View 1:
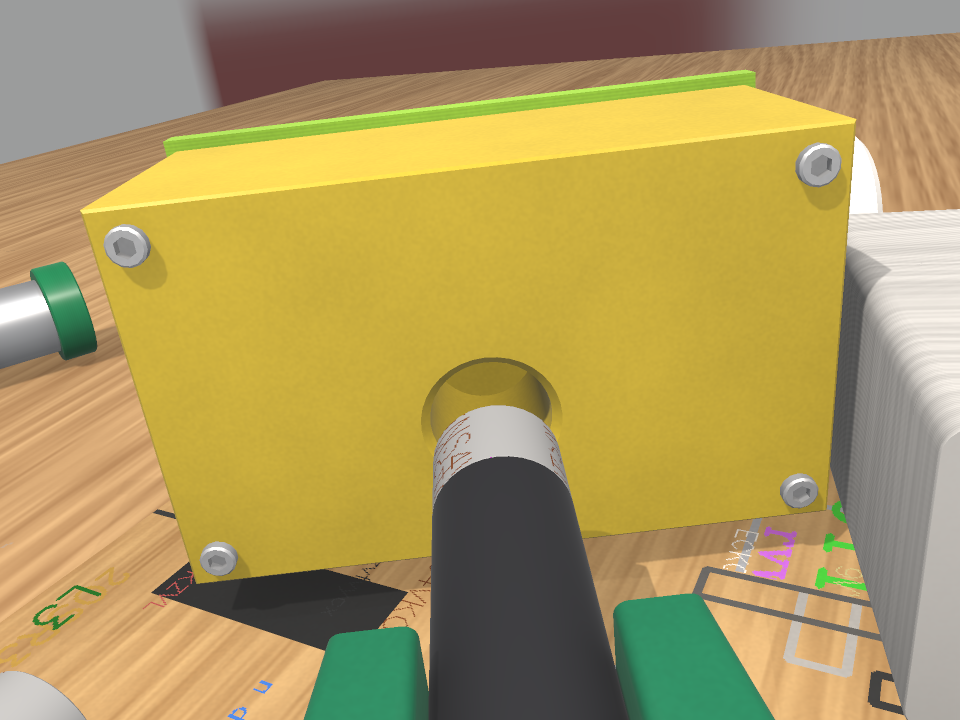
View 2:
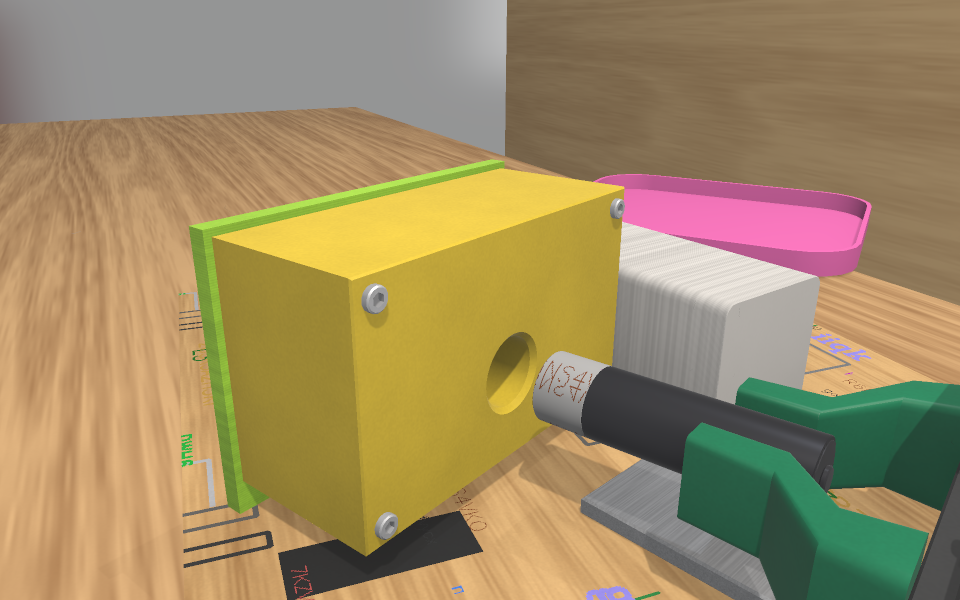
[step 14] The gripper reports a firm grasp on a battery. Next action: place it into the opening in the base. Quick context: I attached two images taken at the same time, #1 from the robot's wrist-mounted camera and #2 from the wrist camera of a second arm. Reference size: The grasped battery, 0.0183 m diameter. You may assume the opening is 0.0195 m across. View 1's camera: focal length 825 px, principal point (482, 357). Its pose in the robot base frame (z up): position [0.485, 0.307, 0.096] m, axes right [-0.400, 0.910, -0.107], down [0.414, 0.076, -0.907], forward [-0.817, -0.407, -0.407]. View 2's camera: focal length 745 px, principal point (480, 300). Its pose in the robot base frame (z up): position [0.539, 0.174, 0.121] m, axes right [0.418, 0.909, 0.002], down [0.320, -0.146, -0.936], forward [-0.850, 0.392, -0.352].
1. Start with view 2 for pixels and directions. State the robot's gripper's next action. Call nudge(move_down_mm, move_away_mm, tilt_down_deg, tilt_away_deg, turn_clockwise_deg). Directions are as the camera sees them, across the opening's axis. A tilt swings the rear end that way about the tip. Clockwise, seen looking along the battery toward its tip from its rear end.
nudge(0.4, 0.2, 0, 0, 0)
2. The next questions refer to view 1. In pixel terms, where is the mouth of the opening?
(491, 422)
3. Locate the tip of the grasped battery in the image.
(496, 460)
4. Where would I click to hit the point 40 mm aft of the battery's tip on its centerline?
(520, 668)
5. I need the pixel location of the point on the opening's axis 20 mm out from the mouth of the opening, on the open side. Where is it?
(500, 492)
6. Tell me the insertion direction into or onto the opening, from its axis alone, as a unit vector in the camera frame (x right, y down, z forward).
[-0.05, -0.40, 0.91]
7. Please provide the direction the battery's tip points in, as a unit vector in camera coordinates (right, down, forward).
[-0.04, -0.41, 0.91]
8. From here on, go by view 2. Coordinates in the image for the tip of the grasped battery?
(552, 385)
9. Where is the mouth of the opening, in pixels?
(512, 373)
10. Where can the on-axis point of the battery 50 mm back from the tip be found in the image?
(748, 453)
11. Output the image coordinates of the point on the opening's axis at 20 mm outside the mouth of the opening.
(578, 396)
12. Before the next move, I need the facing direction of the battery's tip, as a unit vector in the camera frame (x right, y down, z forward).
[-0.78, -0.22, 0.59]
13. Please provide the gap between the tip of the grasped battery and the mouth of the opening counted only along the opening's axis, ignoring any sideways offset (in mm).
12.4 mm
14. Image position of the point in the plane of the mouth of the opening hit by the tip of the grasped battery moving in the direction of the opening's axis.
(512, 371)
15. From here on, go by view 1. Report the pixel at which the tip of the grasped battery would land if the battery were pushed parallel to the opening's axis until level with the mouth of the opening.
(491, 419)
